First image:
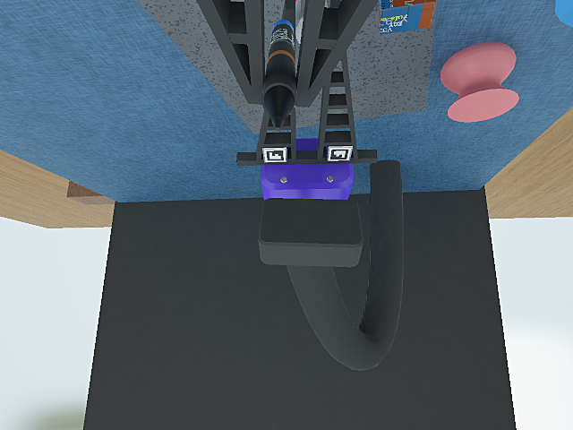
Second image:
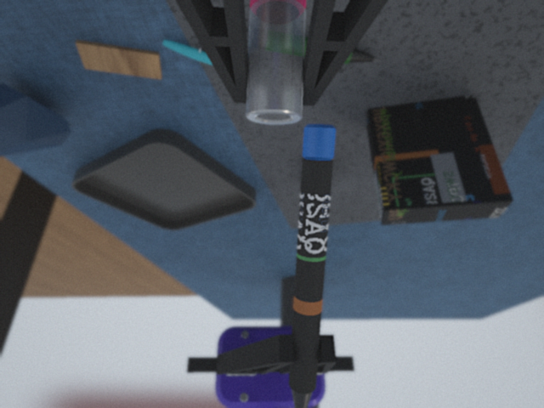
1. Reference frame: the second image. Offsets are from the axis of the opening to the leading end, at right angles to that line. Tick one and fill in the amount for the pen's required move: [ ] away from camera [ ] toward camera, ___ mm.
Toward camera, 2.5 mm

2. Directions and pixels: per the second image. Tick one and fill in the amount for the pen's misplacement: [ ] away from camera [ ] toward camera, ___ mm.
Away from camera, 2.5 mm

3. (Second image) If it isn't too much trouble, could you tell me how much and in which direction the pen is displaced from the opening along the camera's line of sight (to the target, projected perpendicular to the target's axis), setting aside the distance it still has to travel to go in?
2.5 mm away from the camera

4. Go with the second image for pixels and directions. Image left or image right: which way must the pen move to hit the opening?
Image left

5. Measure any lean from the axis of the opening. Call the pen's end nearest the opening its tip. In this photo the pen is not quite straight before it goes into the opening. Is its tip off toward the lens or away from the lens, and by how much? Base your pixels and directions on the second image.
Toward the lens, 10°

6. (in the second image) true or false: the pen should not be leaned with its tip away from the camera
false
